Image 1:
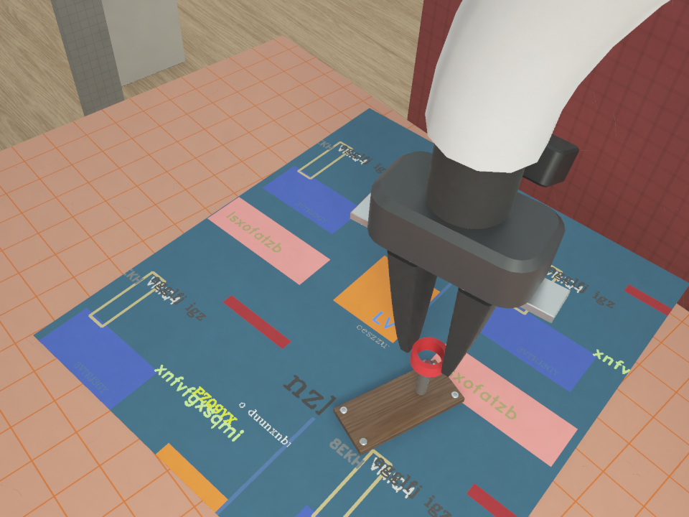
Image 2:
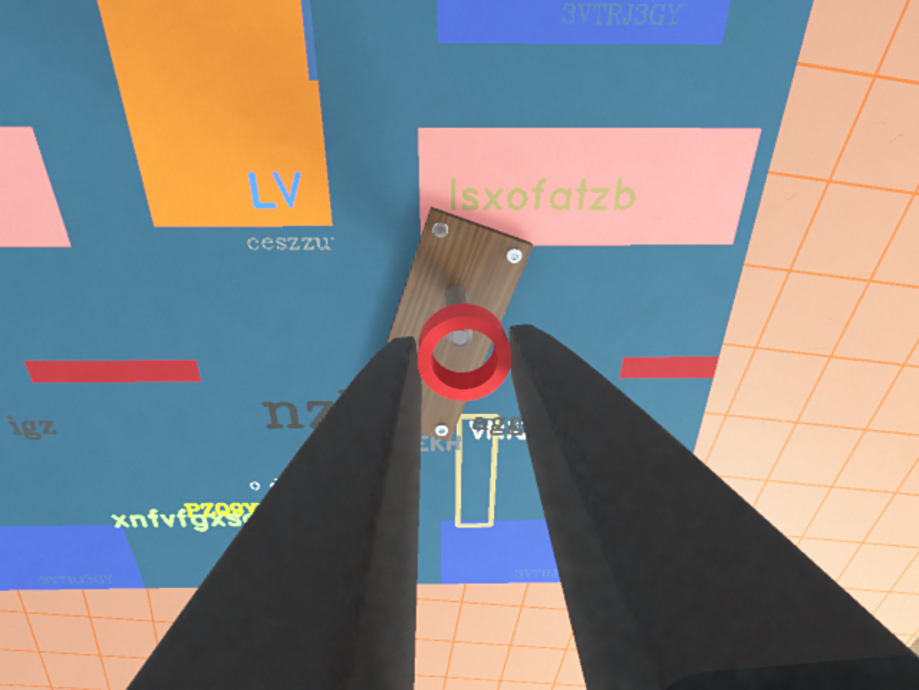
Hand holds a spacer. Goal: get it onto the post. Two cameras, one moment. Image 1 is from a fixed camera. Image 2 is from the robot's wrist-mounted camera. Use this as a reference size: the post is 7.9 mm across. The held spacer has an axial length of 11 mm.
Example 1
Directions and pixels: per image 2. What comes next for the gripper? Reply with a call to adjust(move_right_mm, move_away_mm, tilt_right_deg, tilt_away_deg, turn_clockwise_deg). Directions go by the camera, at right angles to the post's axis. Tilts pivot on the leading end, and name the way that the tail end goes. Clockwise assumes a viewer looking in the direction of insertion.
adjust(-0.6, -1.0, -1, 0, 0)
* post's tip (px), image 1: (427, 362)
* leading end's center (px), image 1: (428, 361)
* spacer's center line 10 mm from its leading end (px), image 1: (430, 353)
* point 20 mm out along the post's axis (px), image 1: (431, 346)
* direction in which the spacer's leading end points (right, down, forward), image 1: [-0.06, 0.66, 0.75]
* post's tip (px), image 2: (460, 337)
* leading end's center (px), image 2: (462, 344)
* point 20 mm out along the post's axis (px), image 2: (462, 368)
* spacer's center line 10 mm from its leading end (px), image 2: (464, 359)
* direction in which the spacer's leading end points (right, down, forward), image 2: [-0.03, -0.43, 0.90]
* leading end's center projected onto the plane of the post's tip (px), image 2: (462, 340)
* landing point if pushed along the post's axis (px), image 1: (427, 363)
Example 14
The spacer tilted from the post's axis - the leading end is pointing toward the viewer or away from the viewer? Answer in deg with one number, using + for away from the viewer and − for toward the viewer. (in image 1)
0
